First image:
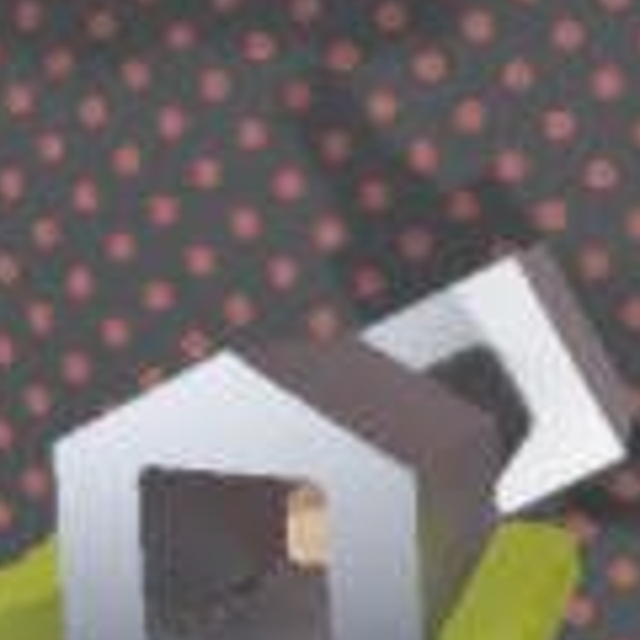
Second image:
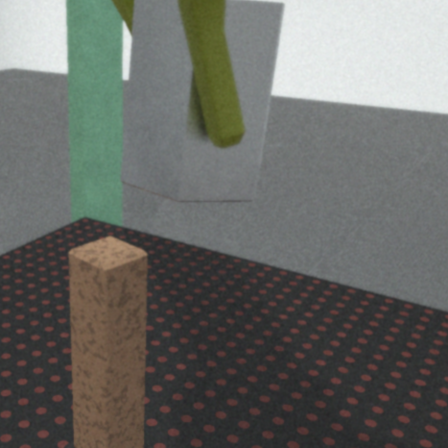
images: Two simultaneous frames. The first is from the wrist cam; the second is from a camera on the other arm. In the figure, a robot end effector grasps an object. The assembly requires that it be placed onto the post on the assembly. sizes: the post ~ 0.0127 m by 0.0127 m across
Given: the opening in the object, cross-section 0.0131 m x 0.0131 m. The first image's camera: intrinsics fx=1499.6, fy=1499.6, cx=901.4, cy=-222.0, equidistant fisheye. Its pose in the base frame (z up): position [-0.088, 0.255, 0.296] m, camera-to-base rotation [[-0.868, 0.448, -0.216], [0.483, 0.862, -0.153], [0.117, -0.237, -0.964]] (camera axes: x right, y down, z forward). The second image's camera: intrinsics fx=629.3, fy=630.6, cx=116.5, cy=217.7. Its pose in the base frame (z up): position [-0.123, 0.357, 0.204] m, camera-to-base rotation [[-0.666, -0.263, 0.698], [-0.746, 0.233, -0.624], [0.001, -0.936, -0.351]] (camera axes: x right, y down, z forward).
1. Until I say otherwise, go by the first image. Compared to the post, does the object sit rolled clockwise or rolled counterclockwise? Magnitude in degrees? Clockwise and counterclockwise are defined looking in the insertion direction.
clockwise, 27°

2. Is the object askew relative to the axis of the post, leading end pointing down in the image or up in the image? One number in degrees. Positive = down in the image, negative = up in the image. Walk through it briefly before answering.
Leading end at (358, 494)
30 mm back along its center line: (252, 557)
If it were straight, that would be at (257, 590)
The difference has a component of 31.9 px up in the image
At about 13.77 px/mm, that's 31.9 / 13.77 = 2.3 mm
Its back end leans asin(2.3 / 30) = 4° that way, so its leading end points down in the image
Final answer: 4

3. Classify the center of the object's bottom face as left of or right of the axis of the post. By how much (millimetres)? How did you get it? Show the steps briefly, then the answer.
Leading end at (358, 494), post at (298, 582)
Gap along the axis ≈ 17.5 mm
Pushed straight on, it lands at (399, 454)
Its miss has a component of 107.0 px right
Scale that way ≈ 9.81 px/mm
Offset = 107.0 / 9.81 = 10.9 mm
Final answer: right, 10.9 mm

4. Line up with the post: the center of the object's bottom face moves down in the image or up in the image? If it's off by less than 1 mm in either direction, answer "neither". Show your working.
Leading end at (358, 494), post at (298, 582)
Gap along the axis ≈ 17.5 mm
Pushed straight on, it lands at (399, 454)
Its miss has a component of 138.2 px up in the image
Scale that way ≈ 9.56 px/mm
Offset = 138.2 / 9.56 = 14.5 mm
Final answer: down
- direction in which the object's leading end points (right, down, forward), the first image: [-0.11, 0.31, 0.94]
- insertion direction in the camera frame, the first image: [-0.12, 0.24, 0.96]
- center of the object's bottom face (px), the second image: (191, 182)
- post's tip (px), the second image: (107, 249)
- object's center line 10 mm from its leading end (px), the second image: (197, 132)
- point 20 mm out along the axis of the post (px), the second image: (107, 160)
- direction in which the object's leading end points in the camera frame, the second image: [-0.07, 0.94, 0.33]
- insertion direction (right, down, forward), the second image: [0.00, 0.94, 0.35]
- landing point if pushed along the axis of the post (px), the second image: (187, 264)

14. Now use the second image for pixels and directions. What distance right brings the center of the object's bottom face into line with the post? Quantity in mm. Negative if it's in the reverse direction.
-16.9

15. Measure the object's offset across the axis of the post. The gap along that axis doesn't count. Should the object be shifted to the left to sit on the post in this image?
Yes
